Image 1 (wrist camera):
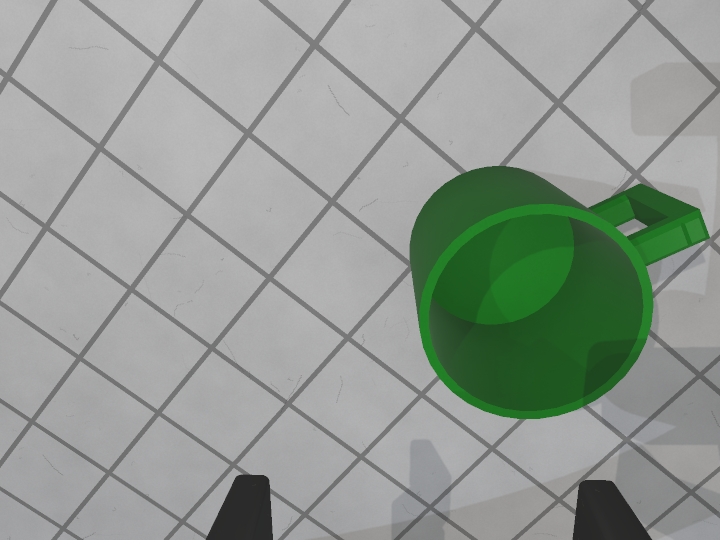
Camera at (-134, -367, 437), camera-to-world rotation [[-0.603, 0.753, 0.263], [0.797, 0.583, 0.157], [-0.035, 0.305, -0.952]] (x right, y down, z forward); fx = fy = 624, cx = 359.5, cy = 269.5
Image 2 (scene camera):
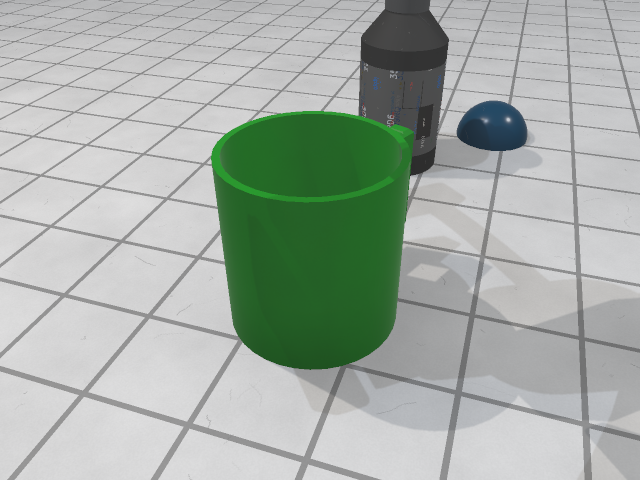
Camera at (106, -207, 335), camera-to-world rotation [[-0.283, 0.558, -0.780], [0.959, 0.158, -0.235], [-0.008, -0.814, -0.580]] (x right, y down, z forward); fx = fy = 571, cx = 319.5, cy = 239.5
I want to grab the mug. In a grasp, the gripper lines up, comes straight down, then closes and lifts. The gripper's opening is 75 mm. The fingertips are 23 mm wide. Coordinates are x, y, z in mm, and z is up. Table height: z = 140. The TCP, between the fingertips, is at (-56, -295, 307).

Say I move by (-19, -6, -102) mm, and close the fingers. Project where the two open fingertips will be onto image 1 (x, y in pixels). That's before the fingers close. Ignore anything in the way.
(330, 299) and (521, 300)

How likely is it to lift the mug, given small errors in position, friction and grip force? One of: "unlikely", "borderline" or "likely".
likely

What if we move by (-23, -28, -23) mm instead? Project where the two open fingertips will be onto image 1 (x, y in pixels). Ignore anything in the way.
(249, 344) and (530, 346)

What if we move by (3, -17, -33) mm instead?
(238, 416) and (492, 419)

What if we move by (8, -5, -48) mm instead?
(269, 421) and (501, 424)

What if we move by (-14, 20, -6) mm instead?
(369, 505) and (664, 510)

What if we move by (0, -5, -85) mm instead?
(299, 354) and (498, 356)

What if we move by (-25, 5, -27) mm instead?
(352, 398) and (622, 401)

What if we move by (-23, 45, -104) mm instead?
(436, 363) and (621, 365)
